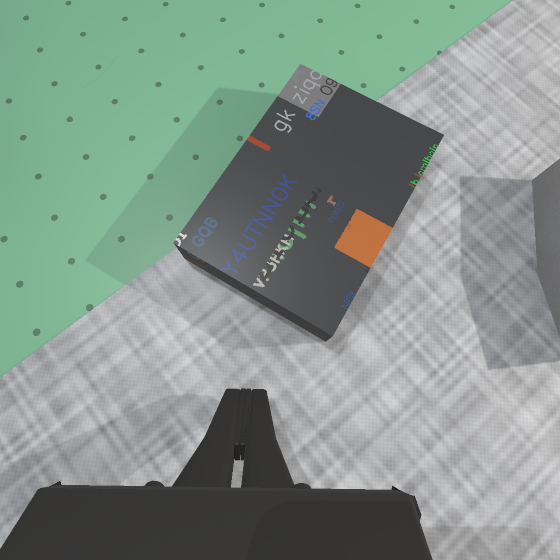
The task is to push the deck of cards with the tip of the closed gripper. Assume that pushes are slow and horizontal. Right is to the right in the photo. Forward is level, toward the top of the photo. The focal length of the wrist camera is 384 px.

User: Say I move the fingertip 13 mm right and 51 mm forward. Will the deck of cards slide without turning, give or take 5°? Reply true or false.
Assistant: true
